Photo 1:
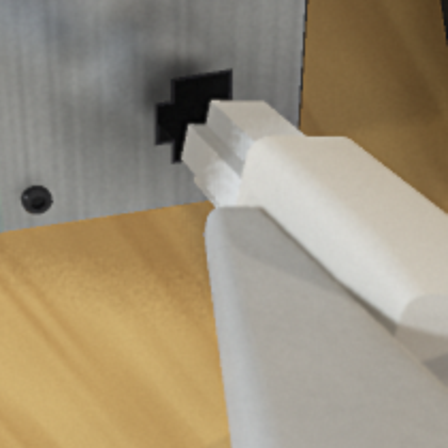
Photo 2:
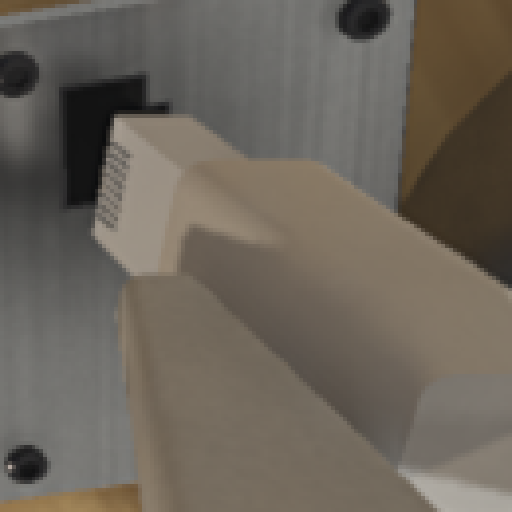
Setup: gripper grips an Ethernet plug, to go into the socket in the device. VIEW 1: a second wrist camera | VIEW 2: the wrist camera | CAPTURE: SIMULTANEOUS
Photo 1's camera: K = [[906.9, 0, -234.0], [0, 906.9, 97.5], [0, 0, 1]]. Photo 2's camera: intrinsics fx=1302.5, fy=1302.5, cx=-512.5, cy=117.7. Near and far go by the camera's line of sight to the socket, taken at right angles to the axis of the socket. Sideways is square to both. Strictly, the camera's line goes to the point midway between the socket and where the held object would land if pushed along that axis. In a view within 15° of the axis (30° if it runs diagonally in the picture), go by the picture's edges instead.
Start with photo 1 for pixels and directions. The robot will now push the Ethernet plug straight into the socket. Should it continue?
No. Twist the Ethernet plug 10° counterclockwise, as seen from its back end. Then slide it straight in.
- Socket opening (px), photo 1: [201, 117]
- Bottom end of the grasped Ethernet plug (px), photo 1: [227, 141]
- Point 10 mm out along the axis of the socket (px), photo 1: [236, 150]
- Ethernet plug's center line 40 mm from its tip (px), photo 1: [428, 341]
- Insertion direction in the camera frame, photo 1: [0.00, -0.40, 0.92]
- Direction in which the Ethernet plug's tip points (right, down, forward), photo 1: [0.02, -0.40, 0.92]
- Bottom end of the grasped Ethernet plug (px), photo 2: [138, 175]
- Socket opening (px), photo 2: [103, 142]
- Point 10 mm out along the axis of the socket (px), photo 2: [153, 187]
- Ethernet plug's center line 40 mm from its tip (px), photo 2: [454, 445]
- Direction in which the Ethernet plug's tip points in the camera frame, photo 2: [-0.02, -0.37, 0.93]
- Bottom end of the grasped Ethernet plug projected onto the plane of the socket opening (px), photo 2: [103, 143]
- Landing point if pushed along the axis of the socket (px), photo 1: [201, 117]
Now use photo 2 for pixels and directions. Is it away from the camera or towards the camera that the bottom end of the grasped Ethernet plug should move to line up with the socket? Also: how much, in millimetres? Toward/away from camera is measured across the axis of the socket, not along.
0.0 mm
